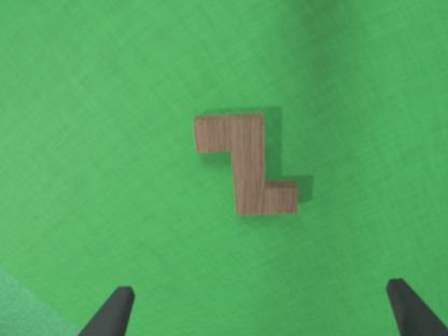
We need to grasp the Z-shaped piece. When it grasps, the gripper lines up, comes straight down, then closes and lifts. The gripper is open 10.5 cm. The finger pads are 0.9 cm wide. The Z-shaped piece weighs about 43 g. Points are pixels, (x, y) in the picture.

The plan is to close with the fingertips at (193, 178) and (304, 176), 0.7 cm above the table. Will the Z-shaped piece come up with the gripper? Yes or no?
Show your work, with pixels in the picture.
Way in: clear.
The fingers overlap it by 0.8 cm from their tips.
Width at the pads: 2.8 cm
Once gripped, the pads press on it head-on.
Weight: about 43 g
Center of mass: (248, 166), 1.2 cm horizontally from the middle of where it's gripped
The pads can hold that.
Answer: Yes
